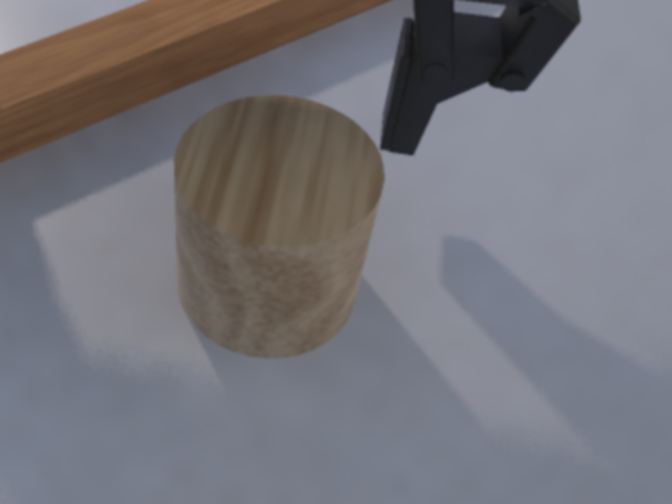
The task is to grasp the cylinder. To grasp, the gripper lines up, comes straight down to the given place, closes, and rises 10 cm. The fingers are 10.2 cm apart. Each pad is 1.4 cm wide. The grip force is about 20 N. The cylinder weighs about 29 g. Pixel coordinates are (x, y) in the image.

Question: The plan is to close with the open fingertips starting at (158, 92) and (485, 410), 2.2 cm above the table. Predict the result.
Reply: It's held firmly, and lifts cleanly.
